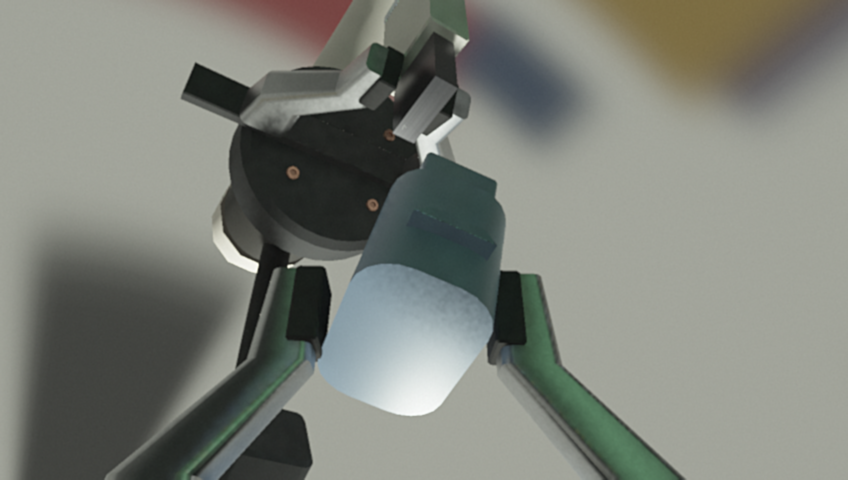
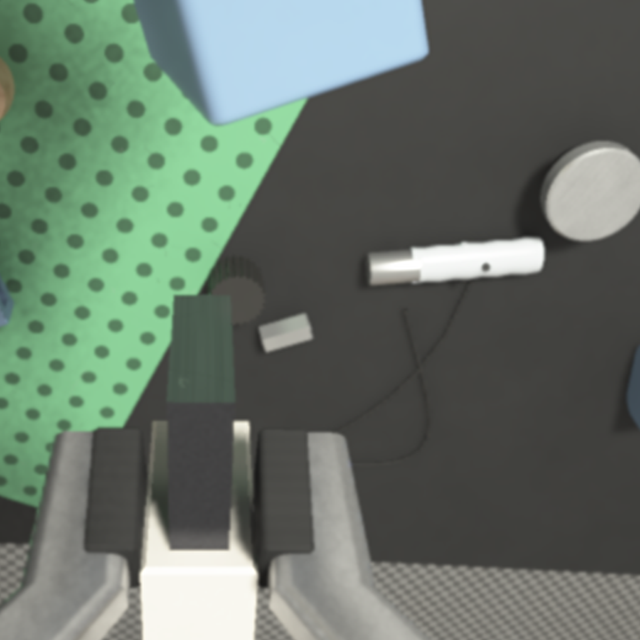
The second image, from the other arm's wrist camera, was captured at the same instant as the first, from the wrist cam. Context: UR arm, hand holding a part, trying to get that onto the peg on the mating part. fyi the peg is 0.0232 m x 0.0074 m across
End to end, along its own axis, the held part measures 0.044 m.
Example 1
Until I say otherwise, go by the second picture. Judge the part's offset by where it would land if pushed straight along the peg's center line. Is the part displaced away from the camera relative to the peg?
No

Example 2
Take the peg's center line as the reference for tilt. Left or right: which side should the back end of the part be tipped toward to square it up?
Right

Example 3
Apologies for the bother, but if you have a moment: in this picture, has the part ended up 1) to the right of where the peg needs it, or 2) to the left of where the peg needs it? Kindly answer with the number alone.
1

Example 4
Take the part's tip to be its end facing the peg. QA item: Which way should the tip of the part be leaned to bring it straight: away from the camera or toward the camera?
The tip should be leaned 3° away from the camera.

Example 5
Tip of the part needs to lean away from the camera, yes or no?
Yes
